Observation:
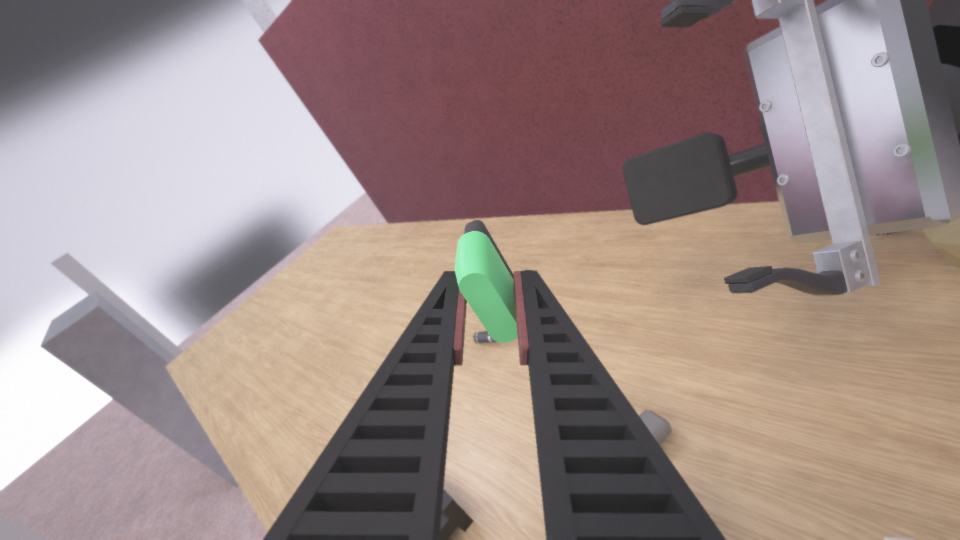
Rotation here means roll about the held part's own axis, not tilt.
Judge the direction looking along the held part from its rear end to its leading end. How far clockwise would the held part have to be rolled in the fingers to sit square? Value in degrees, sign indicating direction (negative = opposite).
27
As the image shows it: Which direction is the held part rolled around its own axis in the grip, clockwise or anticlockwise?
Anticlockwise
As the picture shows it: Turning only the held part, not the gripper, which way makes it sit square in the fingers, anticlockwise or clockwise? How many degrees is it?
Clockwise, 27 deg
